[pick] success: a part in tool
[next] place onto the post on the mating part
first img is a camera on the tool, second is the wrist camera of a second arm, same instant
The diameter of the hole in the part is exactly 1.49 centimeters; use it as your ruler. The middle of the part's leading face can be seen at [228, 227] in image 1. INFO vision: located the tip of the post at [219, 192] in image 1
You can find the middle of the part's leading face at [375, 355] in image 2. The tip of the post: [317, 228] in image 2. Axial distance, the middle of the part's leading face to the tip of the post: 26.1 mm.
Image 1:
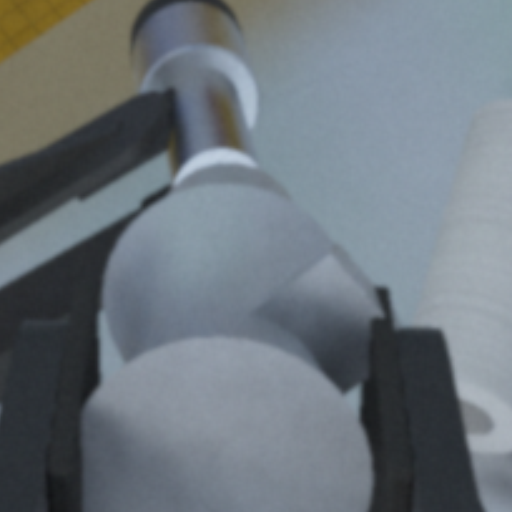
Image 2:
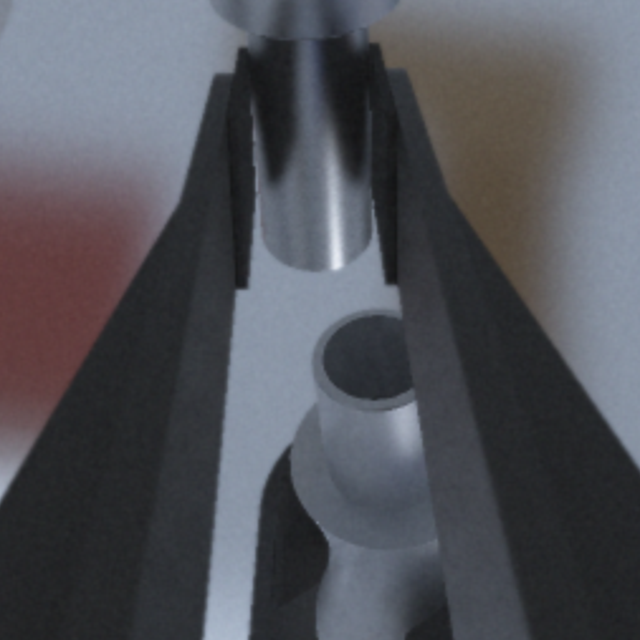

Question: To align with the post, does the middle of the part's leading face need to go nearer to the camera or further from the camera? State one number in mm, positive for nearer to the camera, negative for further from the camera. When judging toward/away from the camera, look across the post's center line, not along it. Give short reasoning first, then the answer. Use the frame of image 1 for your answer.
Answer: Image 1: leading end at [228, 227], post at [219, 192]
Image 2: leading end at [375, 355], post at [317, 228]
Let g be the gap along the axis, d the offset away from image 1's camera, and s the offset to the right in image 1
s ≈ 0.2 mm
In image 1 it looks 4.5 mm out along the axis: 0.44 g + 0.9 d = 4.5
In image 2 it looks 16.8 mm out along the axis: 0.73 g + 0.26 d - 0.63 s = 16.8
Solving: g = 25.9 mm, d = -7.7 mm
Final answer: -7.7
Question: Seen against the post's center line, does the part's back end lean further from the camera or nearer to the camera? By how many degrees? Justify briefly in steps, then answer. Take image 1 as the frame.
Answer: Leading end at [228, 227]
30 mm back along its center line: [223, 360]
If it were straight, that would be at [259, 361]
The difference has a component of 8.3 px nearer to the camera
At about 8.5 px/mm, that's 8.3 / 8.5 = 1.0 mm
Its back end leans asin(1.0 / 30) = 2° that way, so its leading end points further from the camera
Final answer: Nearer, 2°
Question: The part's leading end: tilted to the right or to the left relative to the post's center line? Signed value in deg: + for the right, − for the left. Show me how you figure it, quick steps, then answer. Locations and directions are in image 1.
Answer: Leading end at [228, 227]
30 mm back along its center line: [223, 360]
If it were straight, that would be at [259, 361]
The difference has a component of 34.6 px to the left
At about 9.45 px/mm, that's 34.6 / 9.45 = 3.7 mm
Its back end leans asin(3.7 / 30) = 7° that way, so its leading end points to the right
Final answer: 7
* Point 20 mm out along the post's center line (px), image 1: [234, 260]
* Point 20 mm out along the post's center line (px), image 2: [322, 345]
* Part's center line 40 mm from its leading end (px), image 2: [401, 565]
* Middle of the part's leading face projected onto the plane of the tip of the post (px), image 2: [373, 207]
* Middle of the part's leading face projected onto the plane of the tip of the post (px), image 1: [209, 143]
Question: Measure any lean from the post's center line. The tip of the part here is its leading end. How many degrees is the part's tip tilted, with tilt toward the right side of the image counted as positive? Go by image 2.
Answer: -5°
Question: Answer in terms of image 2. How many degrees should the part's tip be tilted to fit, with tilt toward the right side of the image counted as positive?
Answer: 5°
